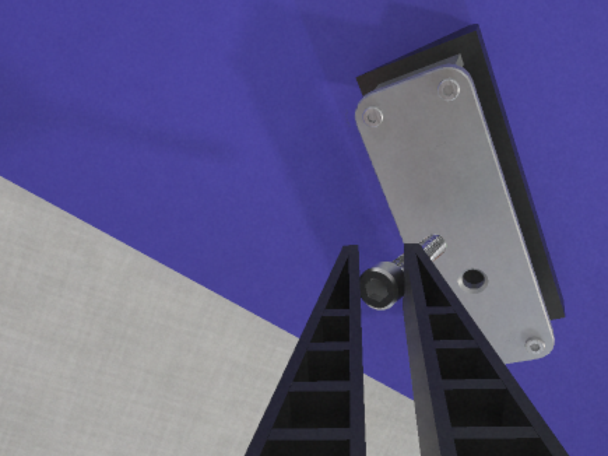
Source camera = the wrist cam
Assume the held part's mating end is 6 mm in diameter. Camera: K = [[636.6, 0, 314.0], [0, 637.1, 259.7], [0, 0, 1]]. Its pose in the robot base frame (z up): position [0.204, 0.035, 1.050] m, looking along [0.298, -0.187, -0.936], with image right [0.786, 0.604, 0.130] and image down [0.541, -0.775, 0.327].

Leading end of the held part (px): (435, 244)
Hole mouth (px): (473, 281)
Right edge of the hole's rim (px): (484, 283)
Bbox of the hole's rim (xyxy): [461, 271, 484, 290]
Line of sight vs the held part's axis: 24 deg
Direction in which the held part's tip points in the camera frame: [0.48, -0.27, 0.83]
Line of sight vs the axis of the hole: 30 deg
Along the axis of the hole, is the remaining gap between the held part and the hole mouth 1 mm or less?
No
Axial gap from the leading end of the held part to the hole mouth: 12 mm
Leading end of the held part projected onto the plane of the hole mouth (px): (441, 224)
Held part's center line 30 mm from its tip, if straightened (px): (419, 306)
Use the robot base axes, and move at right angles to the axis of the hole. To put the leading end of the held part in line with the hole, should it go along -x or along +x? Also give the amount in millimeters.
+x, 18 mm
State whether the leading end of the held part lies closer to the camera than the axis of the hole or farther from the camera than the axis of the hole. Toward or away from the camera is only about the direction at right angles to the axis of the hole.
Closer
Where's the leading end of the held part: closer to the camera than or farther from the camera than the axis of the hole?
Closer
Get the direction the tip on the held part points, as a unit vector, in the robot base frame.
[0.48, 0.35, -0.80]
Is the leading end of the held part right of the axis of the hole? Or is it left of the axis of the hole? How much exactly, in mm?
Left, 11 mm
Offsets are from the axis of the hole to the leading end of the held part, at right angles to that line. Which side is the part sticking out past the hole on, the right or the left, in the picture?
left
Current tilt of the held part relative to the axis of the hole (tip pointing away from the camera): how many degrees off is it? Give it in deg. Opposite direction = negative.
10
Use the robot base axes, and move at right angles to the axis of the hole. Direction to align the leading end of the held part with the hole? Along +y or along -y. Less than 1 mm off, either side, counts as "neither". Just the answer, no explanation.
-y
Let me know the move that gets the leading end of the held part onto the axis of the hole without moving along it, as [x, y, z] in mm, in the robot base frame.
[18.2, -7.2, 1.2]
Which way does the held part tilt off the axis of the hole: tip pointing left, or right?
Right
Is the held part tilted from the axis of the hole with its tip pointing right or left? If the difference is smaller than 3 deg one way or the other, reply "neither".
Right
